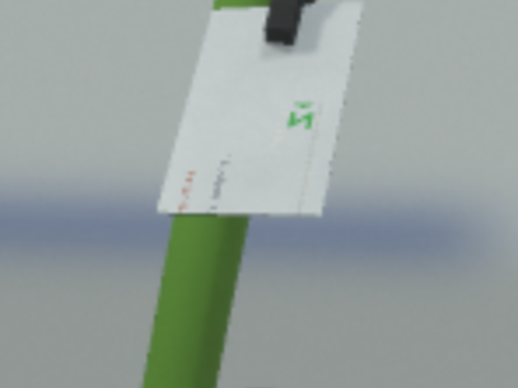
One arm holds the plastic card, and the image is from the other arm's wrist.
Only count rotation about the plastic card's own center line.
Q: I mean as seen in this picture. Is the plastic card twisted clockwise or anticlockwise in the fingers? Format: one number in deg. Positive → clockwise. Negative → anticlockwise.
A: -9
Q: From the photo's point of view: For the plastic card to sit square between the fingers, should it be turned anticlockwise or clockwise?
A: Clockwise
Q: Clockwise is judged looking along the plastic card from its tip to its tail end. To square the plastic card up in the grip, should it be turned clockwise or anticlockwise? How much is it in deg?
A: Clockwise, 9°
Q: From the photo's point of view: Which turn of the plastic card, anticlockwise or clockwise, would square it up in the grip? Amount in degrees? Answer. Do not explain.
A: Clockwise, 9°
